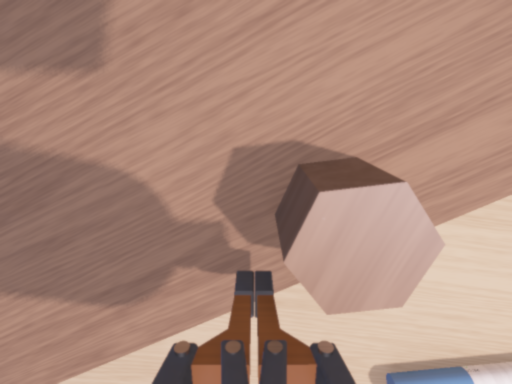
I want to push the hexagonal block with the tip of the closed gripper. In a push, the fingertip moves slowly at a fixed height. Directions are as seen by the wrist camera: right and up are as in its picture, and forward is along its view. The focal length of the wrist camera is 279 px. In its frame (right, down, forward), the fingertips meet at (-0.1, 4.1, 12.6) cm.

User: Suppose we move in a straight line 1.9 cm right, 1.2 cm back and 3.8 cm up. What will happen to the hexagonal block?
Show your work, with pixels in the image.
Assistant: The push goes from (254, 282) to (300, 199).
In the image, it goes mostly up.
The center of mass is at (343, 226). Projected to the push's height, it's at (338, 219).
The push's line passes left of the center of mass.
Pushing up, left of the center of mass, turns it clockwise.
Answer: It slides, and turns clockwise by about 30° (seen from above).

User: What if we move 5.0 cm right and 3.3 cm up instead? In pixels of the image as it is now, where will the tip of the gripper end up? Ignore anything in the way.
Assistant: (364, 208)

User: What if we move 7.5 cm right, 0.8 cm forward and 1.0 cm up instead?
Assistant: (410, 257)
